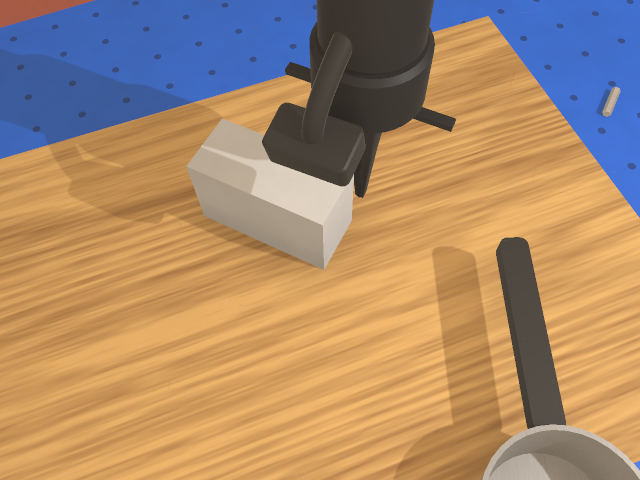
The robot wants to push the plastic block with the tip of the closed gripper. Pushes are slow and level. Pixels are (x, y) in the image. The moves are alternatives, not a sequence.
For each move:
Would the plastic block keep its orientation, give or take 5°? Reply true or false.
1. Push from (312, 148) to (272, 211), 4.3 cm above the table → false
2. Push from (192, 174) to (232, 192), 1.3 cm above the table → true
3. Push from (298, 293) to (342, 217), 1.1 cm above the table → false
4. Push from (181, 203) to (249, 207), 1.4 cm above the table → true
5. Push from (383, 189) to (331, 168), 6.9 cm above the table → false
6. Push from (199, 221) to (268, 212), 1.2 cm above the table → false
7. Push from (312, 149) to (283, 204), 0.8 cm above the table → true
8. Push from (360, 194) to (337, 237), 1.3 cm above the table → false
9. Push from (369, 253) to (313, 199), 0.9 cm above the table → false
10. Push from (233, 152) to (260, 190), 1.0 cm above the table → false
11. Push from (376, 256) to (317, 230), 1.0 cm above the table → true
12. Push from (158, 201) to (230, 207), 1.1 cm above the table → true
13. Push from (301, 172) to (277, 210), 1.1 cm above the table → true
